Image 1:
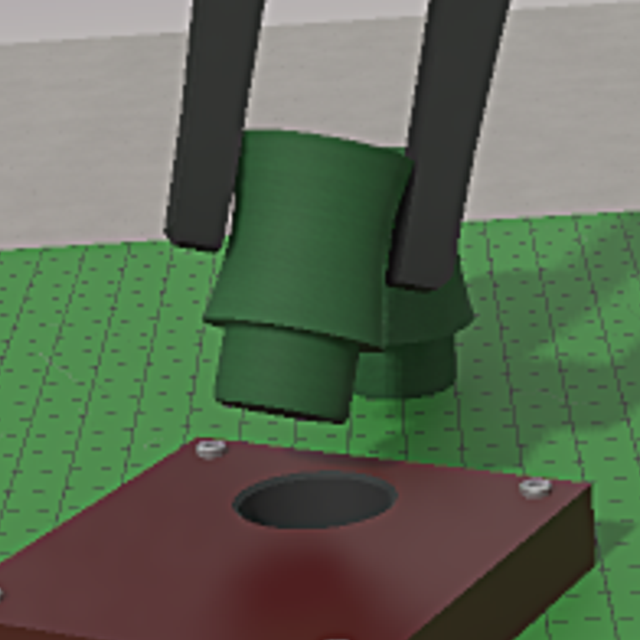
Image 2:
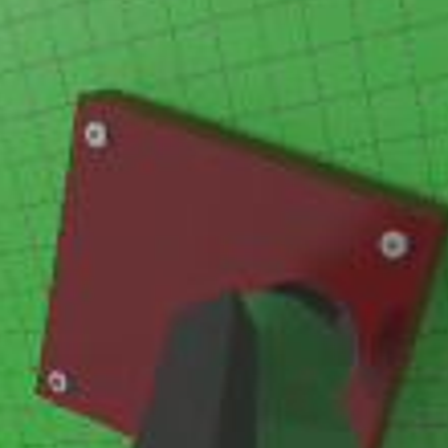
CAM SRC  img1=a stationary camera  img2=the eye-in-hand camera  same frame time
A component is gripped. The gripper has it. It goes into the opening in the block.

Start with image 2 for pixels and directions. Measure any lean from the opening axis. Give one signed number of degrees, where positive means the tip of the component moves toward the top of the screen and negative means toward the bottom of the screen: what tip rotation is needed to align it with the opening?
-8
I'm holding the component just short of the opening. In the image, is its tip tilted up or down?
Up
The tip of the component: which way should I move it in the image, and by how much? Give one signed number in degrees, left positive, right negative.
-25°
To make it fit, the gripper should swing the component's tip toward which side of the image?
Right
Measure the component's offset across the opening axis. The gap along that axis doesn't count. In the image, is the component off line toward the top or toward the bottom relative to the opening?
Toward the top
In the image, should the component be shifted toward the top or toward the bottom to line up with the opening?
Toward the bottom
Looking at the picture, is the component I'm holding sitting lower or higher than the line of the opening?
higher
